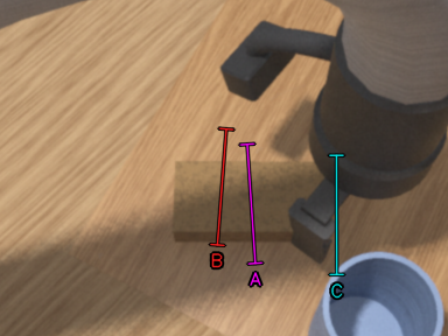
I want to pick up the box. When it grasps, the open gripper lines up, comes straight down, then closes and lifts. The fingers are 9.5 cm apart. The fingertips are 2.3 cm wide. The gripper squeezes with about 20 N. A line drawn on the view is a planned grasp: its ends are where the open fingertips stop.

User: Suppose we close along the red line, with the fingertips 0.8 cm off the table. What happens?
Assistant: It's held firmly, and lifts cleanly.
